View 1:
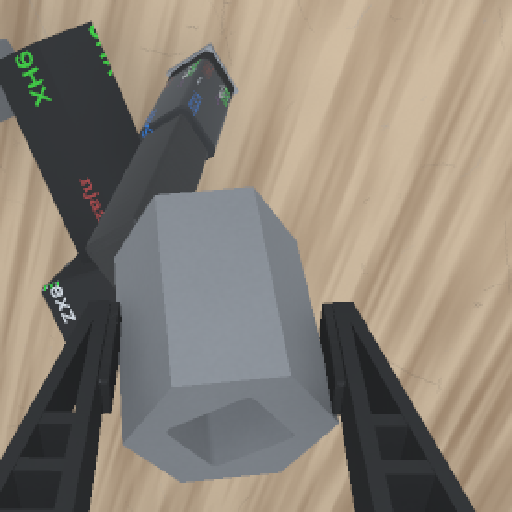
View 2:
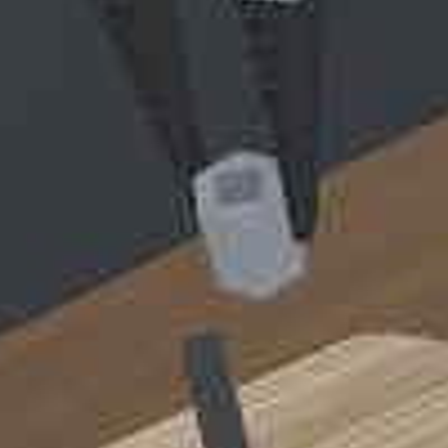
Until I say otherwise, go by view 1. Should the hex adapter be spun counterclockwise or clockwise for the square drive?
Counterclockwise
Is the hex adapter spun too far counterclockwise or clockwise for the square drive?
Clockwise
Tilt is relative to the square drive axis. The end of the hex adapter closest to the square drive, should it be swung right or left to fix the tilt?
It should be swung right.
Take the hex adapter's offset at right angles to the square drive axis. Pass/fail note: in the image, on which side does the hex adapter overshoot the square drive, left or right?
Right
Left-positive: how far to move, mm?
12.1 mm
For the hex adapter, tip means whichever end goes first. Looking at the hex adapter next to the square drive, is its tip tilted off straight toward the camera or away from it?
Its tip is tilted off toward the camera.
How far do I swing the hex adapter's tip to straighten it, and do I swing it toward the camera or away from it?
16°, away from the camera
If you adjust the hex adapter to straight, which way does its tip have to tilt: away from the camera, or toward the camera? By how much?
Away from the camera, 16 degrees
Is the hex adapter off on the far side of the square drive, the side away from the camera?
No
